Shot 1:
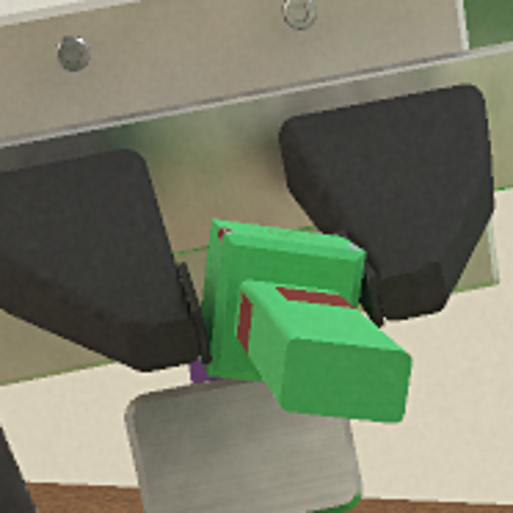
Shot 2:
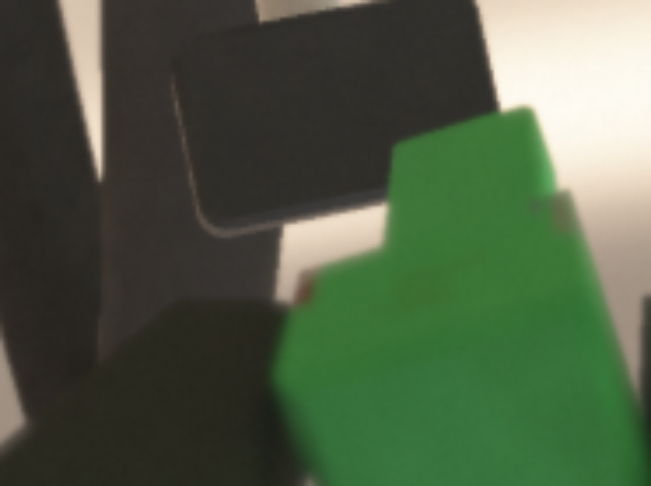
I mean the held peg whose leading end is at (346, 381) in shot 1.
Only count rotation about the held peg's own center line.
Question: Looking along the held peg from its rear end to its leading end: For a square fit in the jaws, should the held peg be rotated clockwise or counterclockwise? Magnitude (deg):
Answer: clockwise, 19°

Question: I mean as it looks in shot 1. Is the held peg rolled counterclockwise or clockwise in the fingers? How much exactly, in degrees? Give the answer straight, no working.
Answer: clockwise, 19°

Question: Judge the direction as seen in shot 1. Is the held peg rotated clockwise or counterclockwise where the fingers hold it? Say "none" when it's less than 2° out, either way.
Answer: clockwise

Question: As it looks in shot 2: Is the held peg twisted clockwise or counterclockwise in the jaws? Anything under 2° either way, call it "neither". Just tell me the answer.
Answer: counterclockwise
